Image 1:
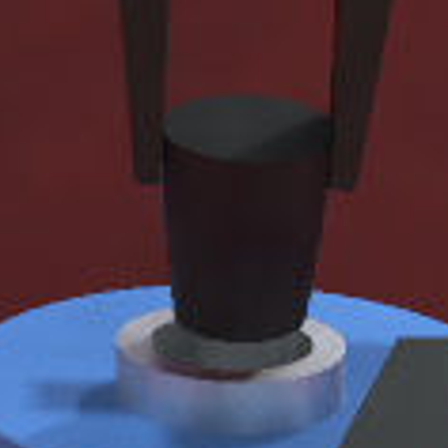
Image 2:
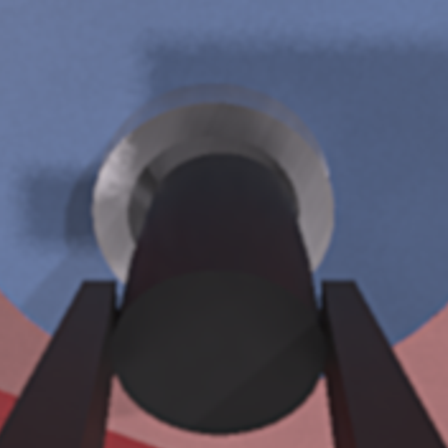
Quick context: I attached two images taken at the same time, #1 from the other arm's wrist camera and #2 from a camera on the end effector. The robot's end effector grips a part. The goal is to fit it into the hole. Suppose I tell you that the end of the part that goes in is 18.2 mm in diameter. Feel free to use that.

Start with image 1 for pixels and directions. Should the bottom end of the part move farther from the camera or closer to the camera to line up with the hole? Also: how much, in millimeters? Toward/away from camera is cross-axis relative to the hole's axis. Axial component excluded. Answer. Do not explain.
1.6 mm closer

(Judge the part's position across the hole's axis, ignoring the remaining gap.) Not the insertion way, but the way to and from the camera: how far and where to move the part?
1.6 mm closer to the camera

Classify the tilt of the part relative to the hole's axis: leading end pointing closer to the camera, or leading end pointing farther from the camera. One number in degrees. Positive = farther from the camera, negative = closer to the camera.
8

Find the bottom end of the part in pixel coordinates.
(240, 312)

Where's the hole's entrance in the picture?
(231, 342)

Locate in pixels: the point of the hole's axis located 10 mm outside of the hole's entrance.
(235, 261)

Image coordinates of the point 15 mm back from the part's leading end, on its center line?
(244, 197)

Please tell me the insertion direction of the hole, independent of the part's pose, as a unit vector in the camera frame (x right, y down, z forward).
[-0.10, 0.94, 0.31]

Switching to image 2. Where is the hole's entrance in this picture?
(213, 216)

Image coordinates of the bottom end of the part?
(221, 215)

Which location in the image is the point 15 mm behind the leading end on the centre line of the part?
(219, 298)

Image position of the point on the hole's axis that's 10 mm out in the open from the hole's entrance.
(213, 257)

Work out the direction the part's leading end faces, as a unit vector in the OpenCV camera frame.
[0.02, -0.56, 0.83]

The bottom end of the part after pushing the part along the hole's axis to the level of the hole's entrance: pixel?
(221, 203)

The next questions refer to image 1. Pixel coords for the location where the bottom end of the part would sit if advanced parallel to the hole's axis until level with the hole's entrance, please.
(239, 337)
